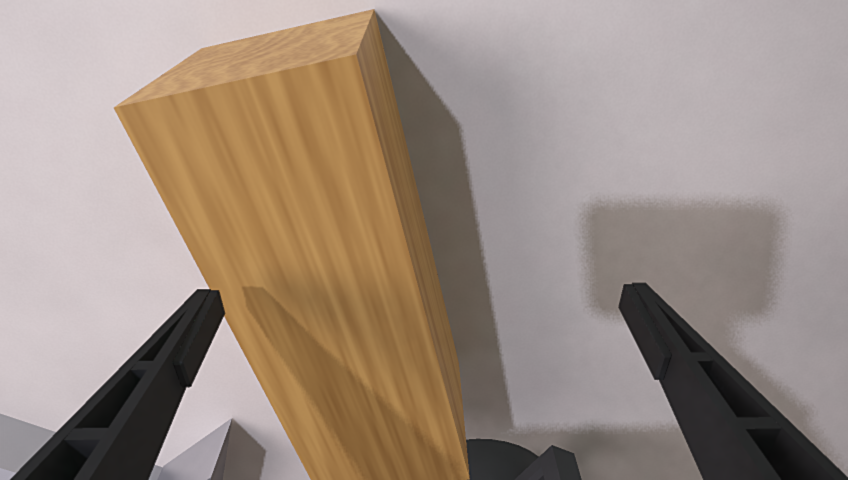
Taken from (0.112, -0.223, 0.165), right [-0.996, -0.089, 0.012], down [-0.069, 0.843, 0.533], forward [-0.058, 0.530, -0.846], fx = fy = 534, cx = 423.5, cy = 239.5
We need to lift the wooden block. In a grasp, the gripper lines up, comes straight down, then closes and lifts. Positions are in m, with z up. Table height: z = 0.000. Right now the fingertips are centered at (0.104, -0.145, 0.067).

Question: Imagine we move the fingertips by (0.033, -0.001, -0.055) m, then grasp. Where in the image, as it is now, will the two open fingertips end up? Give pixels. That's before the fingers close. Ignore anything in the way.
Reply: (169, 184) and (463, 180)

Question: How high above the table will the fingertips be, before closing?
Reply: 0.012 m

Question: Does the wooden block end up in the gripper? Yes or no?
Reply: Yes
